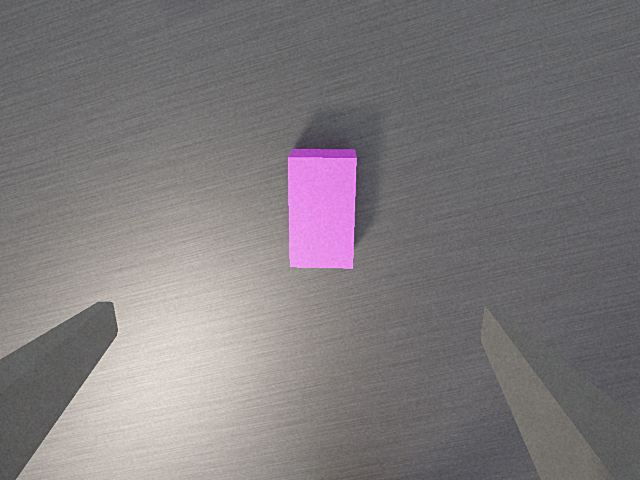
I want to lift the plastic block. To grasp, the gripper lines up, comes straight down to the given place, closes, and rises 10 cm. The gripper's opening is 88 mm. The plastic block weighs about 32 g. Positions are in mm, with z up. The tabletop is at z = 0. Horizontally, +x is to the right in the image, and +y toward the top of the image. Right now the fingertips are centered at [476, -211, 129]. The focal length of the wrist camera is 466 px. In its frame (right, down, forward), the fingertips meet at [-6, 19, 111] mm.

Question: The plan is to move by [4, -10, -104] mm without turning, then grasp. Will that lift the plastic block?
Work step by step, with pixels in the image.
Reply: Open fingertips: [228, 222] and [422, 224]
Their height above the table: 26 mm
Way in: clear.
Between the pads: nothing. They close 4 mm short of it.
Answer: No.
